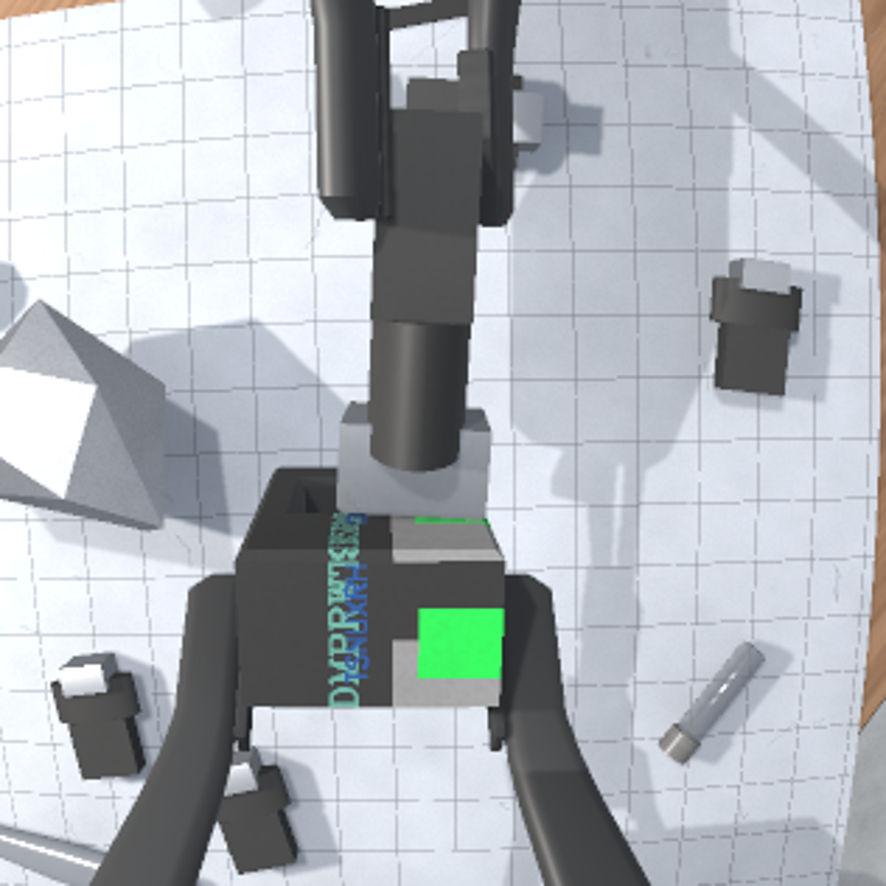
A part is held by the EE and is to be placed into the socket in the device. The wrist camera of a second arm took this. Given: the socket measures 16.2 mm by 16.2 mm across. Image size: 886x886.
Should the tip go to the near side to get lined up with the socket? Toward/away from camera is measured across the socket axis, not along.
No
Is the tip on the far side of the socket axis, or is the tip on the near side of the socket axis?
Near side
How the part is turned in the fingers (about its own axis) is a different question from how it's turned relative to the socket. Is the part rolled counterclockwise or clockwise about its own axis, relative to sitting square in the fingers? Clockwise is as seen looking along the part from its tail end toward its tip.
Counterclockwise
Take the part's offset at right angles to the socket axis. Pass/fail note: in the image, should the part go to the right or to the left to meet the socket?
To the left
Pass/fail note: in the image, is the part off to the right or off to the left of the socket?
Off to the right
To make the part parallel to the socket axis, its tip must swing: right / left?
Right
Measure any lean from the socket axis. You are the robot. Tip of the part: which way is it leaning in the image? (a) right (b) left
b
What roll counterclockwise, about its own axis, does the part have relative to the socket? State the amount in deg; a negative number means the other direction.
-3
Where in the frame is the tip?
[411, 499]
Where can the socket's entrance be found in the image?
[369, 493]
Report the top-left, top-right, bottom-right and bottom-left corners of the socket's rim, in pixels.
[304, 478], [435, 478], [444, 511], [295, 511]
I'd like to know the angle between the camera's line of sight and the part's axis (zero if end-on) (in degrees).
76°
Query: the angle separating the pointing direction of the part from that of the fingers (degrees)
4°
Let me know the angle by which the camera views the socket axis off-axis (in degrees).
77°
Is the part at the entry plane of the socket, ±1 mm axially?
Yes
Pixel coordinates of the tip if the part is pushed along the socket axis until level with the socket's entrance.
[411, 503]
